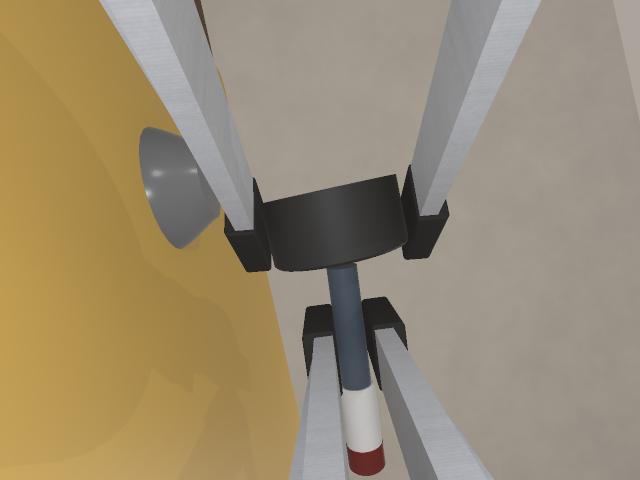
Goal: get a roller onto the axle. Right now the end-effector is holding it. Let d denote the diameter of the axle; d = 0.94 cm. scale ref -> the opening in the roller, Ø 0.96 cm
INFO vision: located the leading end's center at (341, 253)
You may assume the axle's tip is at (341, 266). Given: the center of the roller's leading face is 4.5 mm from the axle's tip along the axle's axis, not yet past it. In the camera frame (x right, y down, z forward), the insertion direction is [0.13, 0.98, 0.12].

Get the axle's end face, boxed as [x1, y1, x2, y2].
[326, 262, 356, 269]
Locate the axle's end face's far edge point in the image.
(341, 263)
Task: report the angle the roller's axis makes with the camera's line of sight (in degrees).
81°
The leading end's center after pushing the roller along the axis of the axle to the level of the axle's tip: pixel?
(343, 268)
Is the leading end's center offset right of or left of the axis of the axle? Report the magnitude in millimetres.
Right, 0.4 mm
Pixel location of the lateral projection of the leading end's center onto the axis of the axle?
(339, 251)
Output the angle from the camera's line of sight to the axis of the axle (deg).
79°
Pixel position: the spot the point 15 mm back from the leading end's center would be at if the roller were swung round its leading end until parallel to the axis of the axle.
(334, 203)
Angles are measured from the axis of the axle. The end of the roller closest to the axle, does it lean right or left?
It leans right.
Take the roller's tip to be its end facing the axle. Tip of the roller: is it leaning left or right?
Right.
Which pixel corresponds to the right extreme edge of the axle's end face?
(356, 264)
